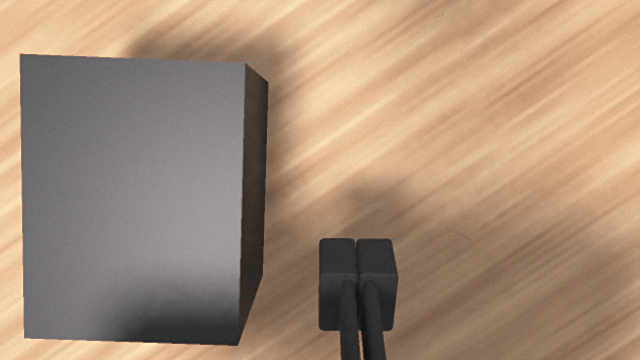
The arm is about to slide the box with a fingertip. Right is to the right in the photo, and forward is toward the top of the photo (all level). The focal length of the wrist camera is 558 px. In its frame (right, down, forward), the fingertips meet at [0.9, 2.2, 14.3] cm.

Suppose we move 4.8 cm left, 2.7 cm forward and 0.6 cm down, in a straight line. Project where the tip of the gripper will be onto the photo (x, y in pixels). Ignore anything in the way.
[170, 161]

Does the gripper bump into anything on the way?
Yes
